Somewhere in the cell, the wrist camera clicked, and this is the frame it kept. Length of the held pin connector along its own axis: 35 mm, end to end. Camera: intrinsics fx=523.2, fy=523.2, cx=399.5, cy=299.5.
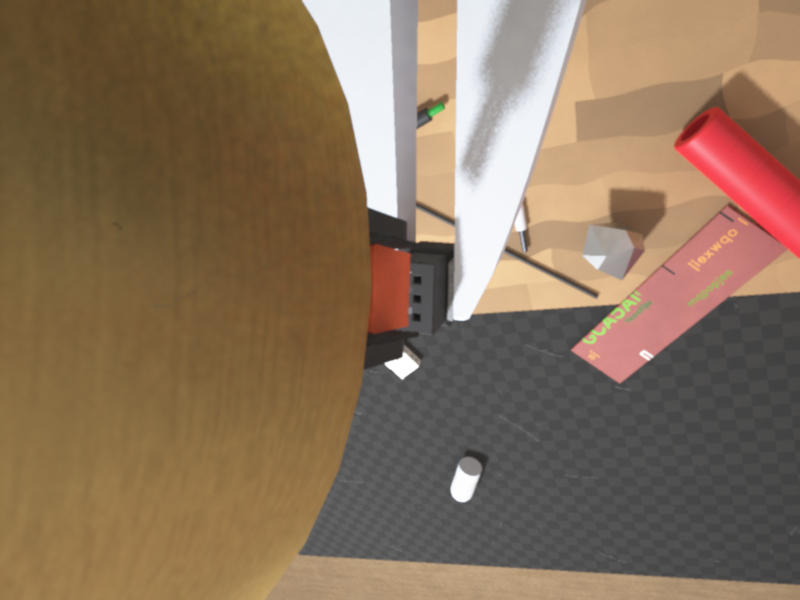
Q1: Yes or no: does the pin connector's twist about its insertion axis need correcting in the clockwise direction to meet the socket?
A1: Yes
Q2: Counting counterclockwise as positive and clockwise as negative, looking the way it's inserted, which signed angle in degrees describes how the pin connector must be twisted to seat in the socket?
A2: -4°
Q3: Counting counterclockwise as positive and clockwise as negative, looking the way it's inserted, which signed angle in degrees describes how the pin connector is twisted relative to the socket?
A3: 4°
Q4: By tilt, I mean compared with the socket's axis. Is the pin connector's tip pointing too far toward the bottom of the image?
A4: Yes
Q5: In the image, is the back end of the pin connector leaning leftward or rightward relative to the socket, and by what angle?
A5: Rightward, 2°
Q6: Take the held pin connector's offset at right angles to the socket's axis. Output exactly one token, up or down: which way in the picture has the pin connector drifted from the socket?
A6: up
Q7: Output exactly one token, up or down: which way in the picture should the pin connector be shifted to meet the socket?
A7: down
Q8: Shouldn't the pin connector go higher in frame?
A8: No
